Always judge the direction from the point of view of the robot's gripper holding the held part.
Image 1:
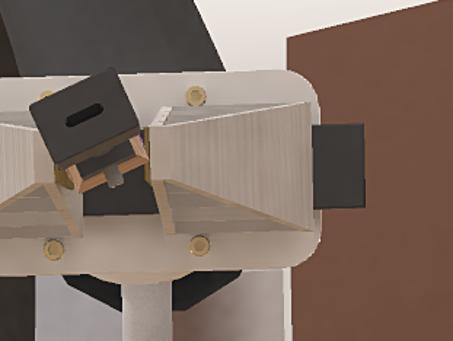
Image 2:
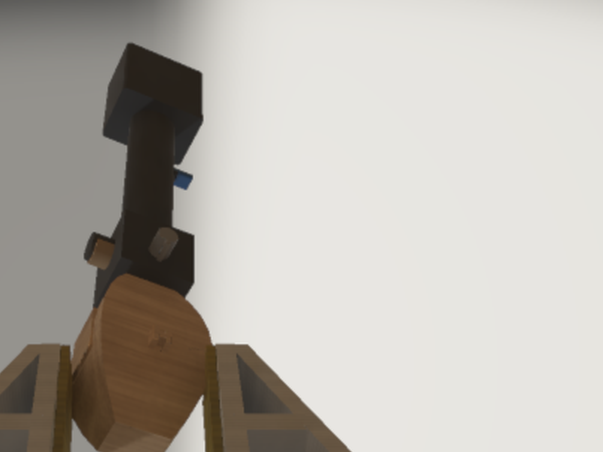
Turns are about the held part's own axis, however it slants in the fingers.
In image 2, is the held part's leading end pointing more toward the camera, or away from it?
Away
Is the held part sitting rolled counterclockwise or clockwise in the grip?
Clockwise
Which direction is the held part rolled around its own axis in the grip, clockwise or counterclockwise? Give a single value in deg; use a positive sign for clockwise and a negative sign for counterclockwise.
23
